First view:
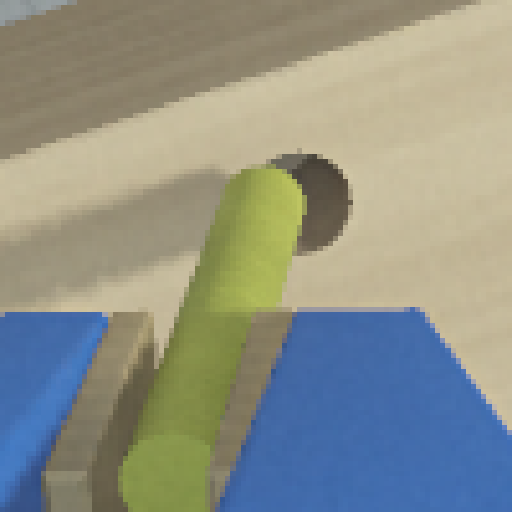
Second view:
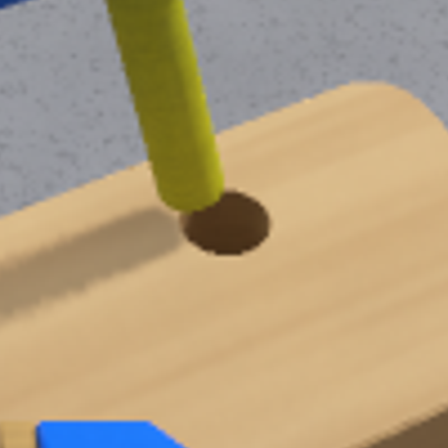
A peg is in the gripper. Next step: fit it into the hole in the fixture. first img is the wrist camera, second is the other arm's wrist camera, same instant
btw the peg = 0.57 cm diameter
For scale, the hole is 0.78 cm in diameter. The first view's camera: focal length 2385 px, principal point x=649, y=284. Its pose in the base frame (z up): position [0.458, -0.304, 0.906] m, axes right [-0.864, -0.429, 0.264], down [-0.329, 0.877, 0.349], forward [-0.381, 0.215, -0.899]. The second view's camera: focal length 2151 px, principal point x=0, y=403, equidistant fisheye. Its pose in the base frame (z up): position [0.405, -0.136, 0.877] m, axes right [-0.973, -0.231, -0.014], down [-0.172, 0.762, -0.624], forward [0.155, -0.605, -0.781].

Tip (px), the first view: x=263, y=204
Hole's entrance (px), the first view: x=298, y=204
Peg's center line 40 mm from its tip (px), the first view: x=182, y=455
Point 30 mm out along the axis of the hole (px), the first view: x=363, y=364
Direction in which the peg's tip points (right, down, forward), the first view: [-0.04, -0.37, 0.93]
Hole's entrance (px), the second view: x=225, y=222
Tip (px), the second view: x=191, y=185
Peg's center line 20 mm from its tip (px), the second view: x=148, y=18
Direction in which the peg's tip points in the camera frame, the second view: [0.23, 0.56, 0.79]
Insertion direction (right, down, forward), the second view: [0.01, 0.62, 0.78]
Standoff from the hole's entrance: 4 mm
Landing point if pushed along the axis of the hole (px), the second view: x=188, y=215
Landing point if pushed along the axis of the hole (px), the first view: x=257, y=187
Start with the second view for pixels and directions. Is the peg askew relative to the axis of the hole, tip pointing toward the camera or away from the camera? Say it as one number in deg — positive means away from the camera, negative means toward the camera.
5
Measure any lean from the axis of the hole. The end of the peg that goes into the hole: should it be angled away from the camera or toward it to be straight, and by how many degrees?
Toward the camera, 5°
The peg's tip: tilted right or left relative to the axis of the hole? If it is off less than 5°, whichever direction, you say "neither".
Right
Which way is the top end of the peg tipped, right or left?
It's tipped left.
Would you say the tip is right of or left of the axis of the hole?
Left
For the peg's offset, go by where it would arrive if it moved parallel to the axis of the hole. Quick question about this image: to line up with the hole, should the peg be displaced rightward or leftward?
It should be displaced rightward.
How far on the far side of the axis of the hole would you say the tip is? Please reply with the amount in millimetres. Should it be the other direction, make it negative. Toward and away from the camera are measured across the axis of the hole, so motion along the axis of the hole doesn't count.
0
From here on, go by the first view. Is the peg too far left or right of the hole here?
left
